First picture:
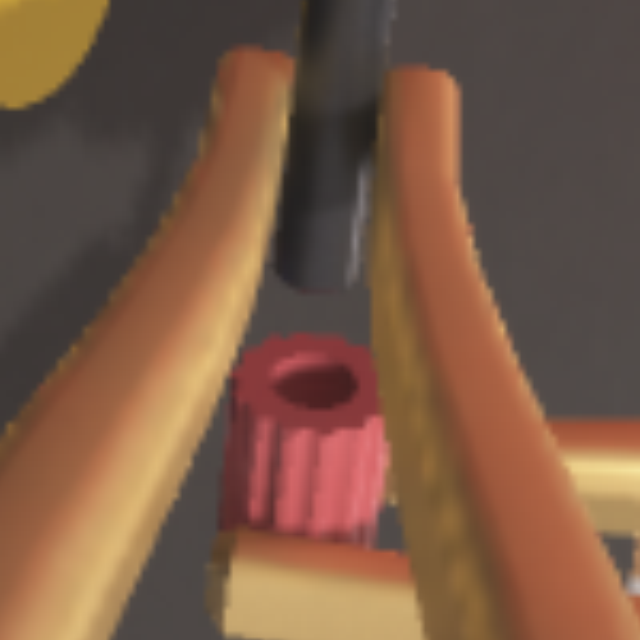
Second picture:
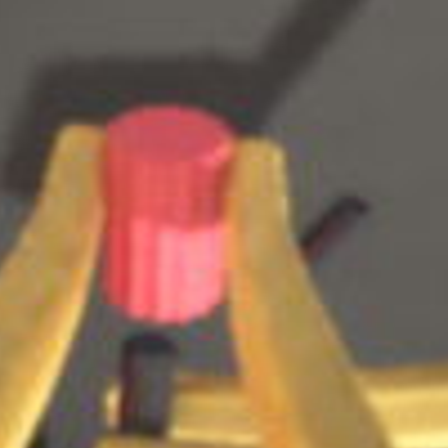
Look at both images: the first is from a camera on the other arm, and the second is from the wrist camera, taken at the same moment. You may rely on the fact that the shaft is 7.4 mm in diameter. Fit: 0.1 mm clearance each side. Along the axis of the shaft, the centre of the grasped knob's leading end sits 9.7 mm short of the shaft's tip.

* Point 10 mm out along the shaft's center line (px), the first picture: (302, 375)
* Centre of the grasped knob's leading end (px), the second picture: (163, 285)
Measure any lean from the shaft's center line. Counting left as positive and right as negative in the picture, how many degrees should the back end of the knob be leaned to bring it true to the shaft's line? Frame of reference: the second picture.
-2°
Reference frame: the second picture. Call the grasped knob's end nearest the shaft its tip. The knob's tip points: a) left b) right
b
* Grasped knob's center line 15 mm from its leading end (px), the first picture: (298, 514)
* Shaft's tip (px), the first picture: (314, 279)
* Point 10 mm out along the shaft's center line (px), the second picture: (155, 277)
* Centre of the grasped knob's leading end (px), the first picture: (314, 381)
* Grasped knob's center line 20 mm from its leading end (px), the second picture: (168, 142)
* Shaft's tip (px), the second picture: (150, 343)
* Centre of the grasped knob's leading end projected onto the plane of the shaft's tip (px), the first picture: (326, 287)
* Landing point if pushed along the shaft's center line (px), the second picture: (158, 349)
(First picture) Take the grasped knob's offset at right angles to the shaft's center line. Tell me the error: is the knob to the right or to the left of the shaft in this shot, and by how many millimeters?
To the right, 1.1 millimeters
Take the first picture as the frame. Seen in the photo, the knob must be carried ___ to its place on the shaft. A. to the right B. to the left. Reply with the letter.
B
